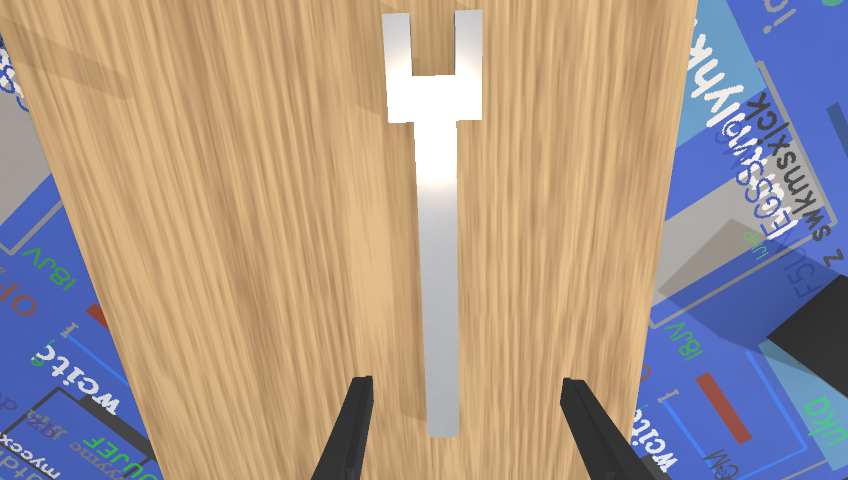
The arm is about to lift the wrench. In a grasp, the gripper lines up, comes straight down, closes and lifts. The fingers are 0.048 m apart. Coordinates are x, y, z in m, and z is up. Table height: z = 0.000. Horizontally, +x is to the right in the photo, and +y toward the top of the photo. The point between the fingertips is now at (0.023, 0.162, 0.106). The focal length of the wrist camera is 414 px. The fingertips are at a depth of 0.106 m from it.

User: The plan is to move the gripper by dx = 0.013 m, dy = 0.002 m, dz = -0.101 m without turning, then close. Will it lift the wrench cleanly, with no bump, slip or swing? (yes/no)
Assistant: no

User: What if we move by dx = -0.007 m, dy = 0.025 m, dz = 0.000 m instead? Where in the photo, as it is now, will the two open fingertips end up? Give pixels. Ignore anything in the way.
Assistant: (339, 301) and (543, 303)

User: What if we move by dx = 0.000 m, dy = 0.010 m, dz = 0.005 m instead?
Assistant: (369, 366) and (571, 369)

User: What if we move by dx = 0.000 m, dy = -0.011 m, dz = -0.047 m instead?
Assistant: (390, 325) and (520, 327)
